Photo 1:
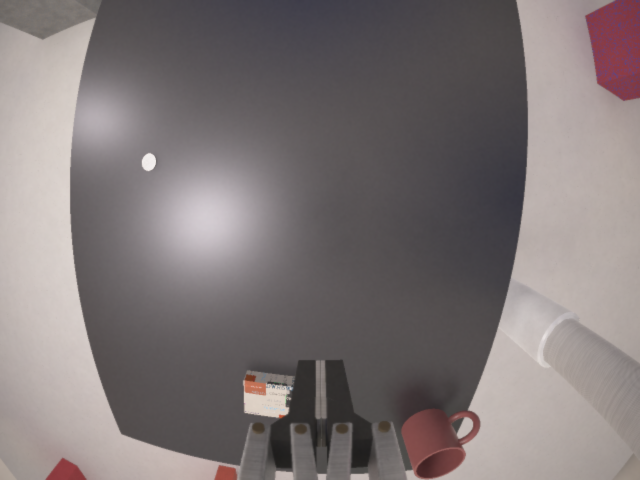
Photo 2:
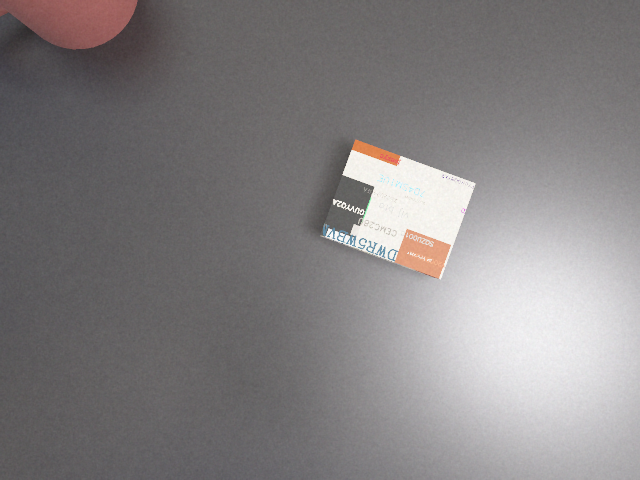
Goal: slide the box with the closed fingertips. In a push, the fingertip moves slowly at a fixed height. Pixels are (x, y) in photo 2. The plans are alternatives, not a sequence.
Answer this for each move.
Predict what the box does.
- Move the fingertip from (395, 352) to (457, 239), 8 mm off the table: It slides, and turns counterclockwise by about 35° (seen from above).
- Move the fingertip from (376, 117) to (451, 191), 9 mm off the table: It slides, and turns clockwise by about 15° (seen from above).
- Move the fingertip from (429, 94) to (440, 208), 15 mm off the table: It slides, and turns clockwise by about 30° (seen from above).
